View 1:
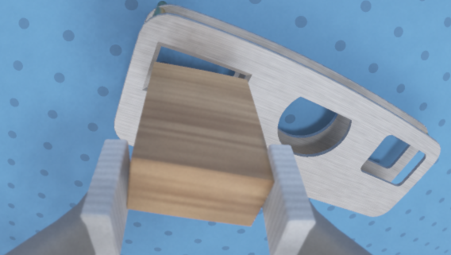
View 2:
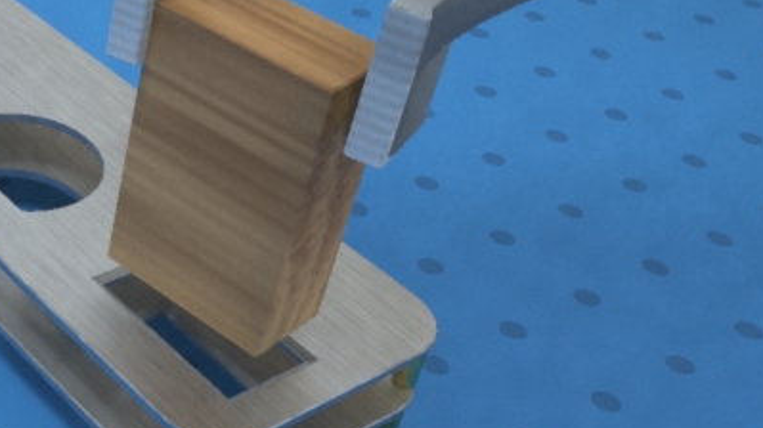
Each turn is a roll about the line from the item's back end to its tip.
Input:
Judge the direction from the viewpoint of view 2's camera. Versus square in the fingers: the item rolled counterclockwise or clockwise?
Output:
clockwise
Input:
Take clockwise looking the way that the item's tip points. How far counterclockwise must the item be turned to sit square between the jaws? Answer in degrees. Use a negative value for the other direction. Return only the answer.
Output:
10
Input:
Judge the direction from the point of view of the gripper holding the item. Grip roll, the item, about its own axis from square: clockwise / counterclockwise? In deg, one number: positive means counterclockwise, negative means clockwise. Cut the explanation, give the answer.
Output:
-10
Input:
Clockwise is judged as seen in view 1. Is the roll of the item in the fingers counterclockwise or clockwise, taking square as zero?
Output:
clockwise
